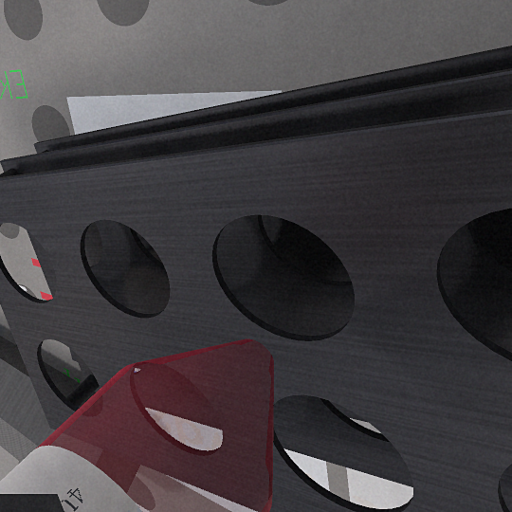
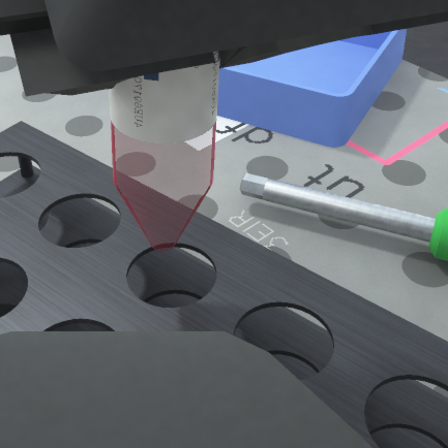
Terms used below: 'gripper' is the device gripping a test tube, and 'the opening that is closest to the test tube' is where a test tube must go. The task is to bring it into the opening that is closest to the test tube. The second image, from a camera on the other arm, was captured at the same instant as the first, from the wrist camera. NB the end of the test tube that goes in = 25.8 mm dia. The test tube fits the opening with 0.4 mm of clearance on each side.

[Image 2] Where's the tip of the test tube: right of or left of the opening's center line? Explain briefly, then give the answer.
Tip at (163, 243), opening at (171, 273)
Gap along the axis ≈ 16.9 mm
Pushed straight in, it lands at (165, 286)
Its miss has a component of 6.7 px left
Scale that way ≈ 3.43 px/mm
Offset = 6.7 / 3.43 = 2.0 mm
Final answer: Left
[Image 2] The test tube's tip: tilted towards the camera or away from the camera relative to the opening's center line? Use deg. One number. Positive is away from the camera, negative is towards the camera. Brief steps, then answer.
If it were straight, the test tube would be seen about 47° from end-on
It's seen about 48° from end-on
Its tail end leans 48 - 47 = 1° away from the camera, so its tip points towards the camera
Final answer: -1
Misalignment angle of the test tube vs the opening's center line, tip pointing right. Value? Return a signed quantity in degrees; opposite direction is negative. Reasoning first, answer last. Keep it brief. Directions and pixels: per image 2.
Tip at (163, 243)
50 mm back along its center line: (163, 85)
If it were straight, that would be at (153, 88)
The difference has a component of 10.1 px right
At about 4.23 px/mm, that's 10.1 / 4.23 = 2.4 mm
Its tail end leans asin(2.4 / 50) = 3° that way, so its tip points left
Final answer: -3
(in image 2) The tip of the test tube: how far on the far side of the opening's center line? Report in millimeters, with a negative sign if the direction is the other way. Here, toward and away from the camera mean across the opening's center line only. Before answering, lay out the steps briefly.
Image 2: tip at (163, 243), opening at (171, 273)
Image 1: tip at (255, 356), opening at (277, 278)
Let g be the gap along the axis, d the offset away from image 2's camera, and s the offset to the right in image 2
s ≈ -2.0 mm
In image 2 it looks 8.3 mm out along the axis: 0.7 g + 0.71 d = 8.3
In image 1 it looks 5.1 mm across the axis (right is positive): -1.0 d + 0.01 s = 5.1
Solving: g = 17.1 mm, d = -5.1 mm
Final answer: -5.1
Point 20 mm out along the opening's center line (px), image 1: (226, 338)
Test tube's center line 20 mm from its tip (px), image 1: (194, 430)
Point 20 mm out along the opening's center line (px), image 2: (168, 222)
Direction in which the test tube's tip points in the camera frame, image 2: [-0.01, 0.82, 0.57]
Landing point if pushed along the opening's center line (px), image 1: (295, 303)
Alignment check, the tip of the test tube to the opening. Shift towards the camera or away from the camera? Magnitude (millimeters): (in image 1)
2.2 mm towards
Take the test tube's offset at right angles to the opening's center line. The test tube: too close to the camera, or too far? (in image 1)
Too far
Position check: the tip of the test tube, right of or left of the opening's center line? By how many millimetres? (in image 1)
5.1 mm right
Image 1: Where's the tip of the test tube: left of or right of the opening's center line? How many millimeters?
5.1 mm right
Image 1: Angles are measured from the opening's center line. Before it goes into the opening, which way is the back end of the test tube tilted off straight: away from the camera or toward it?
The back end is tilted 3° toward the camera.
